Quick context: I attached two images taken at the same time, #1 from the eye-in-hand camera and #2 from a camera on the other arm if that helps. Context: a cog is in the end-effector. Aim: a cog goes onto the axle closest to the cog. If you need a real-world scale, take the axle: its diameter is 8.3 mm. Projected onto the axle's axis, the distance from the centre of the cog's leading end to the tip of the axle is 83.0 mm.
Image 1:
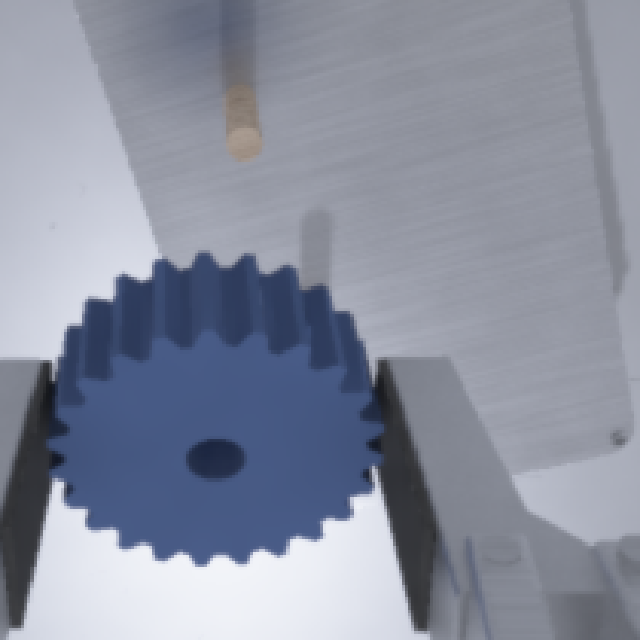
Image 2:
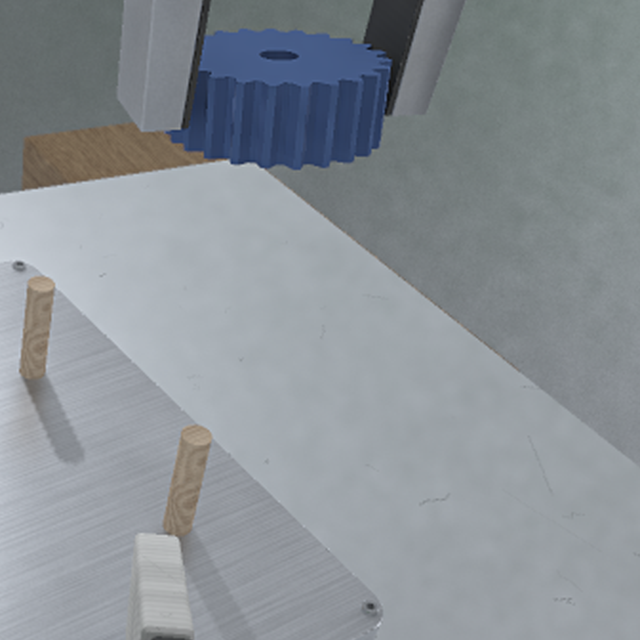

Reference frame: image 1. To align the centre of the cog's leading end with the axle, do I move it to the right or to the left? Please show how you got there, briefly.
Leading end at (210,375), axle at (244,144)
Gap along the axis ≈ 83.0 mm
Pushed straight on, it lands at (209,184)
Its miss has a component of 37.4 px to the left
Scale that way ≈ 4.38 px/mm
Offset = 37.4 / 4.38 = 8.5 mm
Answer: Right
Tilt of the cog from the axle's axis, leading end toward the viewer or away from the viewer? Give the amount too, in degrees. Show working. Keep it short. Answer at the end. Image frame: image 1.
Leading end at (210,375)
10 mm back along its center line: (213,420)
If it were straight, that would be at (211,410)
The difference has a component of 10.4 px away from the viewer
At about 5.52 px/mm, that's 10.4 / 5.52 = 1.9 mm
Its back end leans asin(1.9 / 10) = 11° that way, so its leading end points toward the viewer
Answer: Toward, 11°
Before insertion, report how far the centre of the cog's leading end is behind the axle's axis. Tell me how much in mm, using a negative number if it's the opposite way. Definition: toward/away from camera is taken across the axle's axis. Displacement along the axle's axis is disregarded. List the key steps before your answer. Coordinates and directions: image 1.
Image 1: leading end at (210,375), axle at (244,144)
Image 2: leading end at (271,133), axle at (196,434)
Let g be the gap along the axis, d the offset away from image 1's camera, and s the offset to the right in image 1
s ≈ -8.5 mm
In image 1 it looks 36.2 mm out along the axis: 0.34 g + 0.94 d + 0.05 s = 36.2
In image 2 it looks 71.7 mm out along the axis: 0.77 g + 0.54 d - 0.34 s = 71.7
Solving: g = 83.1 mm, d = 8.9 mm
Answer: 8.9
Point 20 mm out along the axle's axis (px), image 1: (247,176)
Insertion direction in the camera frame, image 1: [0.04, -0.42, 0.91]
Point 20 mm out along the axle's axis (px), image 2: (209,375)
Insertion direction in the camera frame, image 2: [-0.10, 0.77, 0.63]
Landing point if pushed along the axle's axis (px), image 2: (211,408)
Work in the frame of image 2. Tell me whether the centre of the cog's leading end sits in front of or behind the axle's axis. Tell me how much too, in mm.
Behind, 12.3 mm
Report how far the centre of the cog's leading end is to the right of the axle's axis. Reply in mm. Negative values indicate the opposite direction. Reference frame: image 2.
2.2
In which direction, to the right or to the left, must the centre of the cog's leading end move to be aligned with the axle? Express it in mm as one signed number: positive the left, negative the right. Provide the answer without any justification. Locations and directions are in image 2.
2.2
